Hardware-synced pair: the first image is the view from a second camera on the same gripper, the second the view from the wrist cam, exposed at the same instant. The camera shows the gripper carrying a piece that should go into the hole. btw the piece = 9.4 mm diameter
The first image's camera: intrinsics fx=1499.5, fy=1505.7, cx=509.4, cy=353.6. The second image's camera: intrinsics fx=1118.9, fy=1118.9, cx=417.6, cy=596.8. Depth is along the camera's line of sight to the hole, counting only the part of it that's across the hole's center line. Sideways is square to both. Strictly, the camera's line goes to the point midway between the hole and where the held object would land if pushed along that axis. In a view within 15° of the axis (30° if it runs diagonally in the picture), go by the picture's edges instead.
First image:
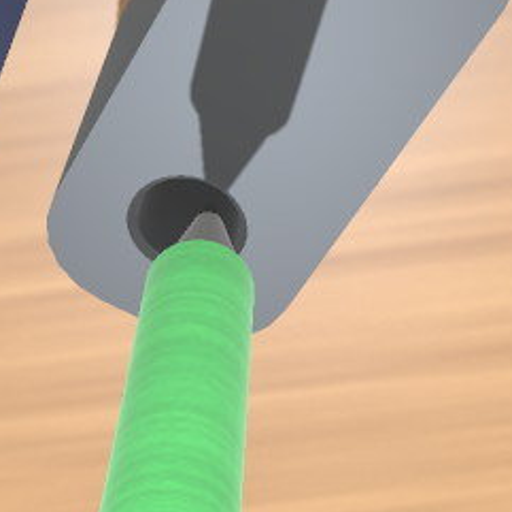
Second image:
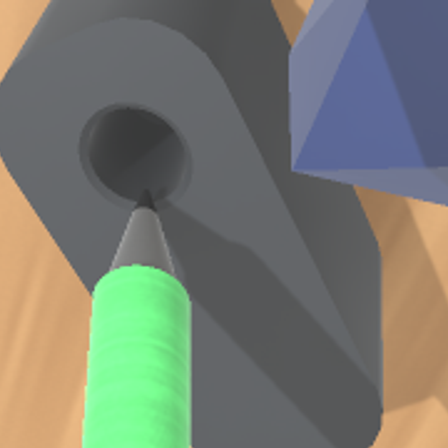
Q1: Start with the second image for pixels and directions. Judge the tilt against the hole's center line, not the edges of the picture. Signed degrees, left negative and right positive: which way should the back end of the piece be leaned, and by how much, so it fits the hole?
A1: -9°

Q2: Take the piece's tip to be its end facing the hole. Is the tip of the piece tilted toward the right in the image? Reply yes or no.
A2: no

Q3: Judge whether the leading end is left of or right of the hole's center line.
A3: right

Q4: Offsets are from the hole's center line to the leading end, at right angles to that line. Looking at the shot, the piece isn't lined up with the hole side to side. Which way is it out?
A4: Right

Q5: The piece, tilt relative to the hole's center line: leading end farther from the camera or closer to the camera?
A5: closer

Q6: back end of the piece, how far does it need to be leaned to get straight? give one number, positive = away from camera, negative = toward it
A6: -7°

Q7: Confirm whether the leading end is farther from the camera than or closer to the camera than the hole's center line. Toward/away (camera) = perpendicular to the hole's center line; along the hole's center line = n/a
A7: farther
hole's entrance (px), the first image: (187, 226)
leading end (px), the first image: (210, 206)
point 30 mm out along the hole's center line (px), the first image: (138, 429)
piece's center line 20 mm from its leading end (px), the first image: (198, 299)
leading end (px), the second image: (146, 193)
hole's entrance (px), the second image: (136, 159)
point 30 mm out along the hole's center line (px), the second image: (84, 308)
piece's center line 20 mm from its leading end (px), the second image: (141, 317)
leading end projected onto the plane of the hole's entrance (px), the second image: (146, 192)
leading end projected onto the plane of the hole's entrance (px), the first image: (211, 205)

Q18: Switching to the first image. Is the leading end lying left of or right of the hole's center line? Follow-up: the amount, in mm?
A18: 1.8 mm right

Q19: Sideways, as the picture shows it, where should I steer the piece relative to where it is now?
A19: Further left
